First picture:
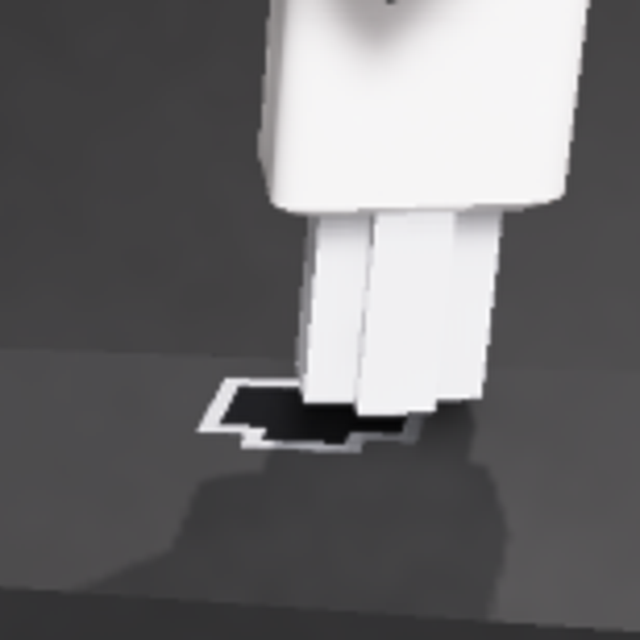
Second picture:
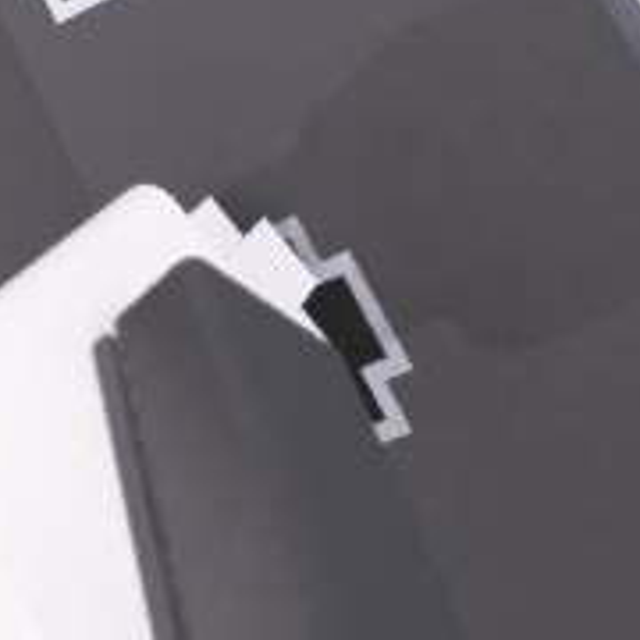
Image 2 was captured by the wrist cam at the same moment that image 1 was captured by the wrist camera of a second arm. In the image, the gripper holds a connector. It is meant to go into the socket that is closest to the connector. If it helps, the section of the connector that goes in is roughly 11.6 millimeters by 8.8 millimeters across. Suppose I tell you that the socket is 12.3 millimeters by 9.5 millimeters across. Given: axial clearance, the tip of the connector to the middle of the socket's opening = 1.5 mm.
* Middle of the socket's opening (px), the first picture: (317, 409)
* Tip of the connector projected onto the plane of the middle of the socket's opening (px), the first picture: (385, 403)
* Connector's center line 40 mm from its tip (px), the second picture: (45, 522)
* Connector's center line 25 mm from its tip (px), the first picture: (421, 33)
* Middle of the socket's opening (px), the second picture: (292, 345)
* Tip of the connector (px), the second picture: (237, 298)
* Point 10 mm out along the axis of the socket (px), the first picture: (323, 275)

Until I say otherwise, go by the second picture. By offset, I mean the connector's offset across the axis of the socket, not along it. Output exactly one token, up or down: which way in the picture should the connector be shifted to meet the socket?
down

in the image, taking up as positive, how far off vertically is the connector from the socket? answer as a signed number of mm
+3.0 mm

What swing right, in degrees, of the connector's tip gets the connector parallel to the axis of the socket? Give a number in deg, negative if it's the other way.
-1.0

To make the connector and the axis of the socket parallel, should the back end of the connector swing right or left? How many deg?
Right, 1.0 deg
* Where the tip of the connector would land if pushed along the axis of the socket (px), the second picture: (241, 291)

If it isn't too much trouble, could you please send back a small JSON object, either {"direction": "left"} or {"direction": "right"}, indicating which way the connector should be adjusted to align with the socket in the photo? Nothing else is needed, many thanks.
{"direction": "right"}

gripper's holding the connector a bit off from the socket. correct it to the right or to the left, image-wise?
to the right

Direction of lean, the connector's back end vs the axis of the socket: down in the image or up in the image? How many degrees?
Up, 1.9 deg
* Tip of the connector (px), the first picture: (386, 384)

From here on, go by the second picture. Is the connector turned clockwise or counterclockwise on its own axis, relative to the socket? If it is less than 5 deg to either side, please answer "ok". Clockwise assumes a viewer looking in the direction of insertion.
Counterclockwise

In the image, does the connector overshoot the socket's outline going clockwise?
No.

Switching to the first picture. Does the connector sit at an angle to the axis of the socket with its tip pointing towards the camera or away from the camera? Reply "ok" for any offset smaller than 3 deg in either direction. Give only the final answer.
ok
